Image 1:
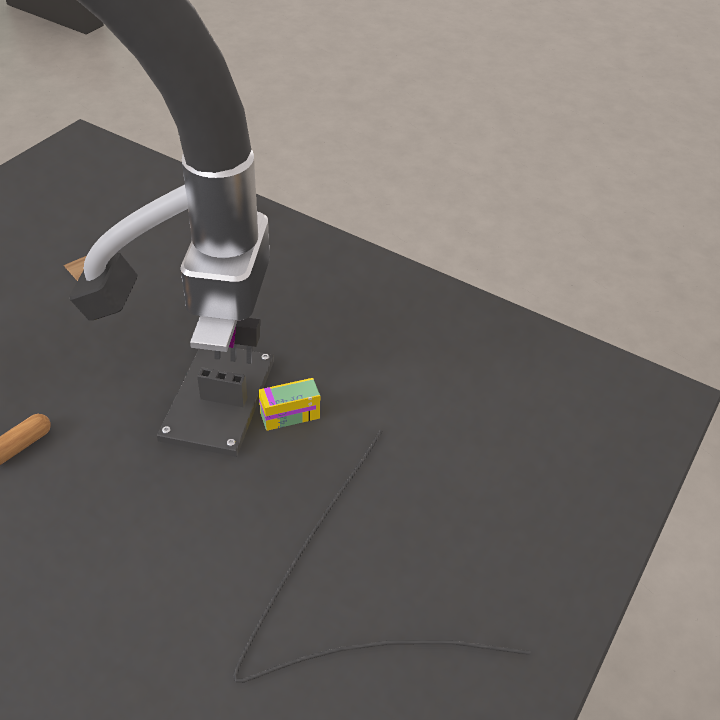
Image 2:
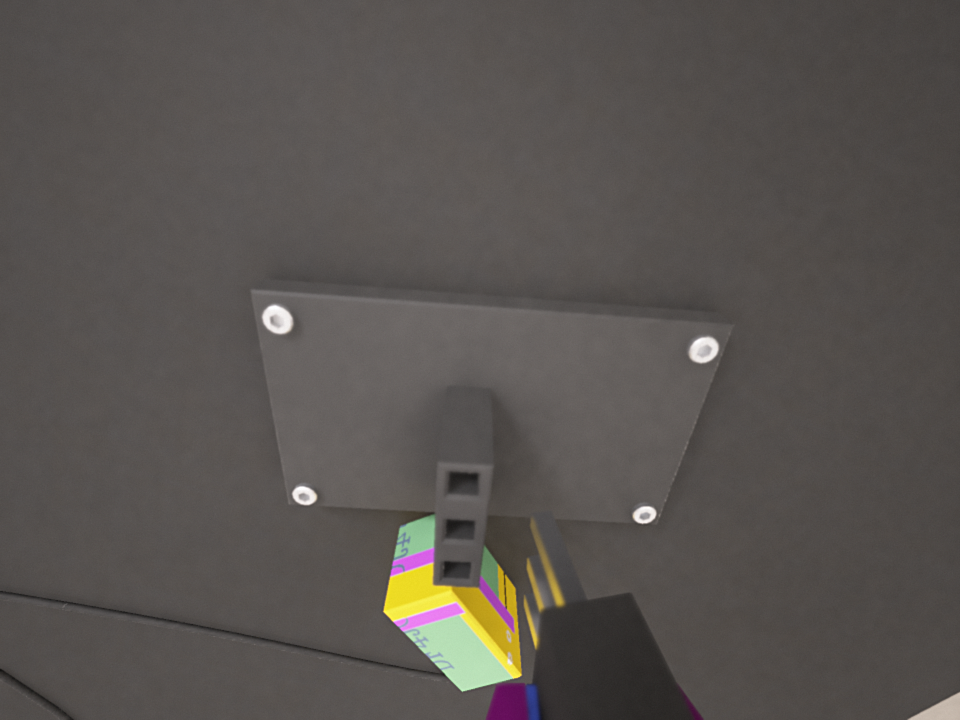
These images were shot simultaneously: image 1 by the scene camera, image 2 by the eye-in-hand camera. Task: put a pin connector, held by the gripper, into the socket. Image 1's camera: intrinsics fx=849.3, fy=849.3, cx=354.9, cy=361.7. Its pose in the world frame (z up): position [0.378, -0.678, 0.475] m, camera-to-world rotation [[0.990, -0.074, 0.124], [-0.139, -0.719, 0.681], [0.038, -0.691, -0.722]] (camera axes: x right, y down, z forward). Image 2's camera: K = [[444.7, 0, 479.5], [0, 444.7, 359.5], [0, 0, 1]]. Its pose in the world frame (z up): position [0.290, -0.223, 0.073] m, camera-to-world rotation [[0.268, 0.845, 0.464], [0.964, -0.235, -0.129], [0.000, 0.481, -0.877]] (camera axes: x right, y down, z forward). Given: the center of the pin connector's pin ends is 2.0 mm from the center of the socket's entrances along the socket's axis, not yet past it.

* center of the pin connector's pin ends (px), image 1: (233, 360)
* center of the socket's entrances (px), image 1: (221, 375)
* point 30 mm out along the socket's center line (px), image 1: (218, 346)
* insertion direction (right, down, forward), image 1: [-0.04, 0.69, 0.72]
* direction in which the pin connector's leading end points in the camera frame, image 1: [-0.08, 0.81, 0.59]
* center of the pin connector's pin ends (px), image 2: (536, 561)
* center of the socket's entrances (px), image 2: (460, 532)
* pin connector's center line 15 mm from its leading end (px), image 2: (562, 640)
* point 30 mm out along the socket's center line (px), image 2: (451, 717)
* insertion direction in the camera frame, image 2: [0.00, -0.48, 0.88]
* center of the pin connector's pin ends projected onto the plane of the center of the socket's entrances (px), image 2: (535, 552)
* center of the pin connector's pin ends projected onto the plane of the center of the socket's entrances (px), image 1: (233, 362)

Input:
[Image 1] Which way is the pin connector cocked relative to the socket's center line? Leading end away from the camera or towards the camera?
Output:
towards

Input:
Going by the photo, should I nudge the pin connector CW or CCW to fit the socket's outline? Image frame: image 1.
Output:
Nudge it 4° CW.

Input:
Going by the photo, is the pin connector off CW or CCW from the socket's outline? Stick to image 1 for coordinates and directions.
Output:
It's off 4° CCW.

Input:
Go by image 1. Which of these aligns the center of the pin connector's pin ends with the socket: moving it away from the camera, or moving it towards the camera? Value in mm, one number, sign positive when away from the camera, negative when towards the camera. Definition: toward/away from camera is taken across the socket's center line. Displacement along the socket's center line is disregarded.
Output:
-12.4

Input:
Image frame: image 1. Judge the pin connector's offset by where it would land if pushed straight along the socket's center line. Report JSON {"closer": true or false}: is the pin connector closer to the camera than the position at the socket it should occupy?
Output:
{"closer": false}

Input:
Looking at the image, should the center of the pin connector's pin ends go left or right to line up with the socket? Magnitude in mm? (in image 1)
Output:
9.9 mm left

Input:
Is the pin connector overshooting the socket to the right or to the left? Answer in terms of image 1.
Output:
right

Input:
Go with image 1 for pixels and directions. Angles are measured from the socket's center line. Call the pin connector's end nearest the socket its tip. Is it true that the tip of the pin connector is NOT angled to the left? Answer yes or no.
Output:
no

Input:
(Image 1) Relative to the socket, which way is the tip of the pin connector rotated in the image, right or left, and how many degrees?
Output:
Left, 4 degrees
